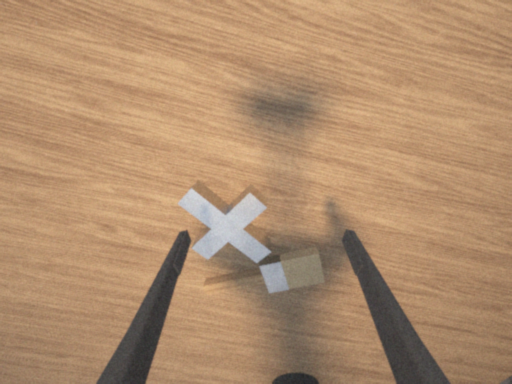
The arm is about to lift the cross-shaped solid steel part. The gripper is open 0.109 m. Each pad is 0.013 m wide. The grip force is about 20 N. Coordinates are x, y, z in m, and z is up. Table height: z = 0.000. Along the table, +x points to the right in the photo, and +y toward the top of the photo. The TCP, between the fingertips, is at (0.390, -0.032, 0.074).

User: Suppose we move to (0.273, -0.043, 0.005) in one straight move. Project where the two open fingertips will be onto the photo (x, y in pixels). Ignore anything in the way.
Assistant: (104, 203) and (205, 202)

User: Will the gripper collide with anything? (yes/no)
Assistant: yes
